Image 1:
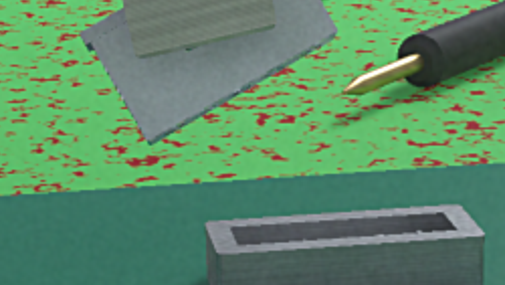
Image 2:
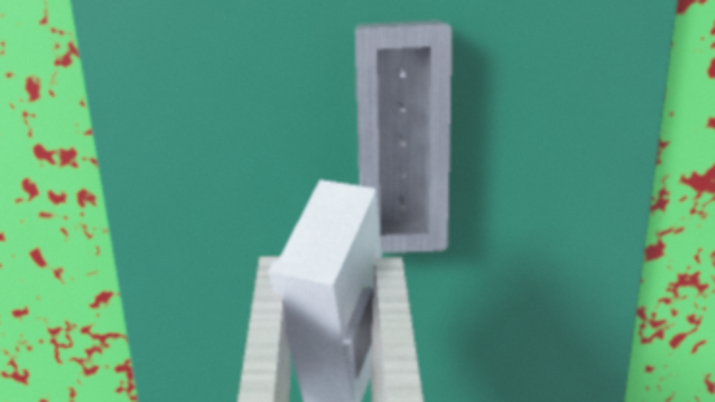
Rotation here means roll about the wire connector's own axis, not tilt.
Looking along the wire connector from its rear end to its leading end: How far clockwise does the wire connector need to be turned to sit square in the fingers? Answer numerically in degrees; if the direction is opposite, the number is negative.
7
